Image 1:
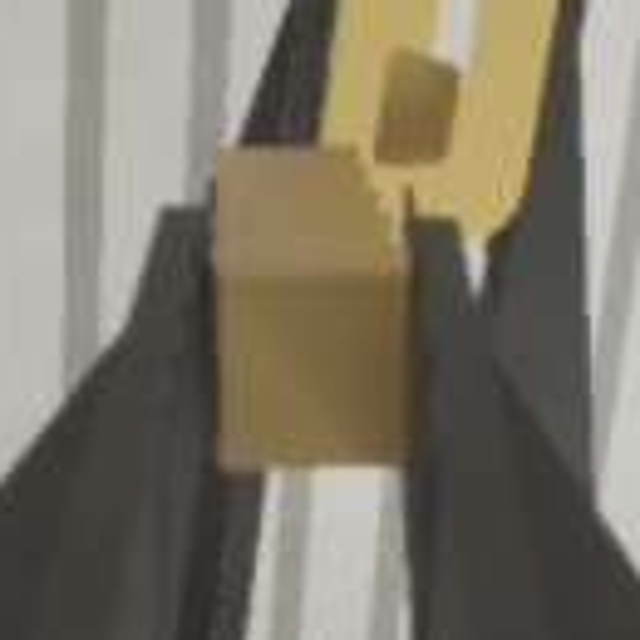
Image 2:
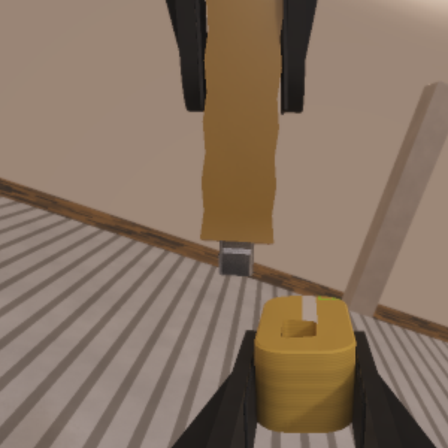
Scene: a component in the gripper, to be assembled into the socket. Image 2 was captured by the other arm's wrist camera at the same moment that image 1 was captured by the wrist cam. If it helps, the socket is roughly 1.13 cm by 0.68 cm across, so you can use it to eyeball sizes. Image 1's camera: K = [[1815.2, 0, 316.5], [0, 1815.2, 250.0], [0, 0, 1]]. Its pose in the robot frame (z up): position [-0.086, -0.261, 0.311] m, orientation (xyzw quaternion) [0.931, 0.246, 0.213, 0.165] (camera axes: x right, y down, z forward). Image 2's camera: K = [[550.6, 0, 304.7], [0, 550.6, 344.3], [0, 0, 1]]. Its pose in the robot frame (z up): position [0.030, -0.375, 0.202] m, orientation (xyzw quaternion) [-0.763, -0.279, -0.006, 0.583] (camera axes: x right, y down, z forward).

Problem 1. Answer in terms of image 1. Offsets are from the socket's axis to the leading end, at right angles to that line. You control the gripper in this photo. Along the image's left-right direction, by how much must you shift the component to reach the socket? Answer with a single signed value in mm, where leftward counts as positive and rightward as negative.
-11.9 mm
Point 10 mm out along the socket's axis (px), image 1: (422, 149)
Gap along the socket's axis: 12.0 mm
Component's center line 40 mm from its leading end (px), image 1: (307, 342)
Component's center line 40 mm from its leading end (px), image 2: (244, 31)
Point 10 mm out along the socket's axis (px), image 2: (299, 278)
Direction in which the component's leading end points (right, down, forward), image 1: [-0.06, -0.23, 0.97]
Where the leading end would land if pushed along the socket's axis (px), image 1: (285, 161)
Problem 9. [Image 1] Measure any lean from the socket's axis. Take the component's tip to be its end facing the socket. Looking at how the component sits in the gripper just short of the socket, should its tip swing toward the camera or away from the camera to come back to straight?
Its tip should swing 10° toward the camera.
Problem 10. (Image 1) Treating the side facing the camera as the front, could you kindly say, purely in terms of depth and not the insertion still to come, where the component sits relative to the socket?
Behind it
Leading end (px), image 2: (235, 274)
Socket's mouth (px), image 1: (417, 111)
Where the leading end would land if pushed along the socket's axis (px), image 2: (238, 338)
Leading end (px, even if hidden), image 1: (281, 211)
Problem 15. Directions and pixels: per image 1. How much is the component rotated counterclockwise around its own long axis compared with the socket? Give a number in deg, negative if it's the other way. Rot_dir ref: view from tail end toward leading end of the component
7
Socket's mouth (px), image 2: (299, 328)
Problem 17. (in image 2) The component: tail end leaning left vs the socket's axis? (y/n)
No
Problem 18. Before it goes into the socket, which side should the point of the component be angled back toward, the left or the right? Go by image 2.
It should be angled back toward the right.
